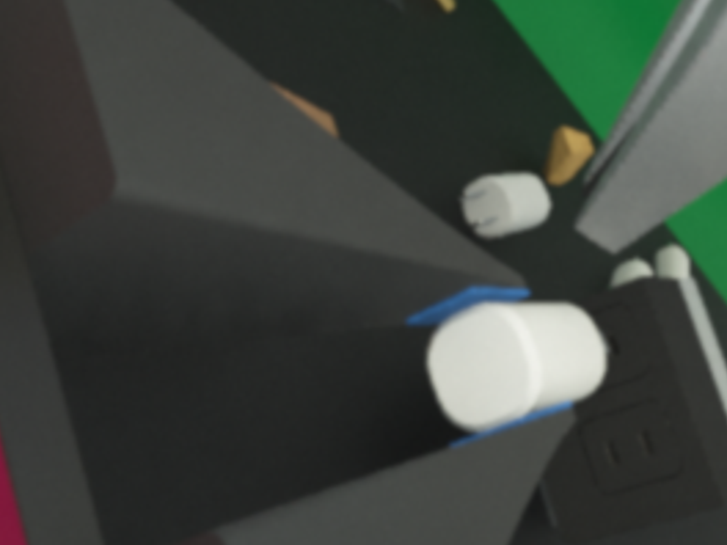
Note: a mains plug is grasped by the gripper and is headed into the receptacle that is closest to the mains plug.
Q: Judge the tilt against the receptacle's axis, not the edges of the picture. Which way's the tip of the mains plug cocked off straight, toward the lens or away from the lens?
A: Away
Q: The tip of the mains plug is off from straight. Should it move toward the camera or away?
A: toward
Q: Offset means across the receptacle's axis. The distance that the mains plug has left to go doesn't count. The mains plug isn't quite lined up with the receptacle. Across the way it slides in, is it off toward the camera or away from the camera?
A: toward
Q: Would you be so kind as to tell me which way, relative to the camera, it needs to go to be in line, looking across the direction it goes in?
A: Away from the camera
